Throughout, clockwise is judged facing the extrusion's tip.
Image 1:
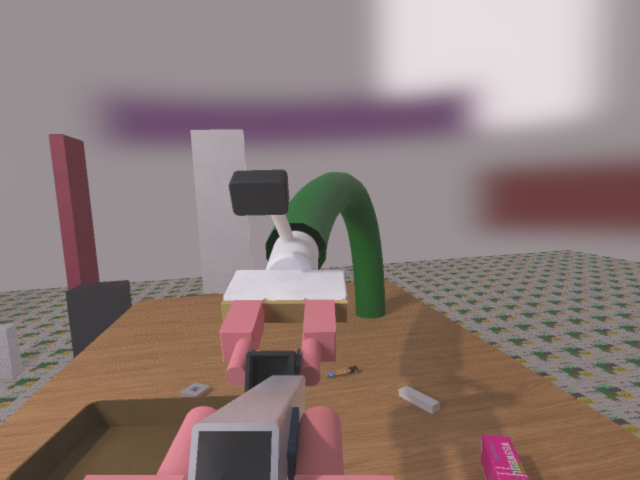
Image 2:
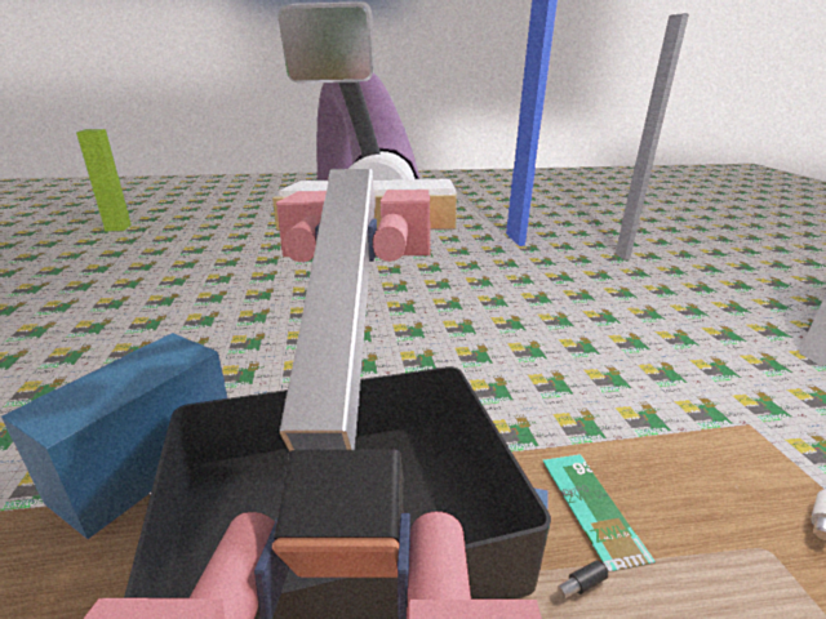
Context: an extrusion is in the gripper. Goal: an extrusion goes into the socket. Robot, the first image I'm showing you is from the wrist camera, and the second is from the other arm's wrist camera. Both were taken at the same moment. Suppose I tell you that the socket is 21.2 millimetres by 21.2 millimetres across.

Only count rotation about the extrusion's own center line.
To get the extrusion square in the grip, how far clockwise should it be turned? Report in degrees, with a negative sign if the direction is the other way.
0
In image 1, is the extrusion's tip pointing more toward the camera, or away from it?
away
